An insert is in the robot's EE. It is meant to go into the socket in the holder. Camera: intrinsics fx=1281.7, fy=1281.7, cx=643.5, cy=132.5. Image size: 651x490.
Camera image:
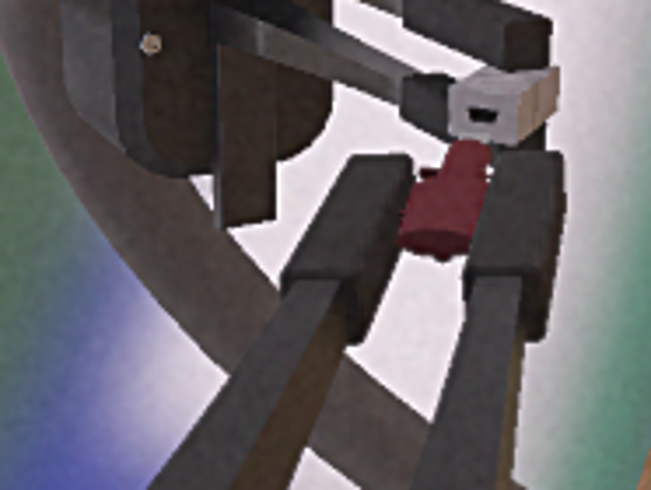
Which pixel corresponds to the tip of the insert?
(475, 137)

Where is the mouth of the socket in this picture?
(482, 115)

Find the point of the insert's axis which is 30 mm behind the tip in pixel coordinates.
(445, 220)

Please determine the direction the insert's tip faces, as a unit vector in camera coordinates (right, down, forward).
[0.01, -0.36, 0.93]

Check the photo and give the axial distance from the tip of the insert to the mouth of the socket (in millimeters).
14.4 mm

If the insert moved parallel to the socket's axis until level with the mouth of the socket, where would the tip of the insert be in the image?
(508, 113)

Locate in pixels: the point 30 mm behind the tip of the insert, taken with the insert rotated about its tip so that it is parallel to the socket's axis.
(390, 198)

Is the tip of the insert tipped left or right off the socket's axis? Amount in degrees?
left, 14 degrees

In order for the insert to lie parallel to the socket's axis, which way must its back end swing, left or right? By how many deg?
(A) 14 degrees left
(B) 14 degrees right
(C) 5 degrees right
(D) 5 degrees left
A

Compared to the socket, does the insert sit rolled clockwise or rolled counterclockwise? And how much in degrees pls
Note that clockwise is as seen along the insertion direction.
Unclear from this view: probably between 23 degrees clockwise and 9 degrees counterclockwise. A closer look or another angle would help.

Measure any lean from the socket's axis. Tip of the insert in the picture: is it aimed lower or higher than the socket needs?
higher
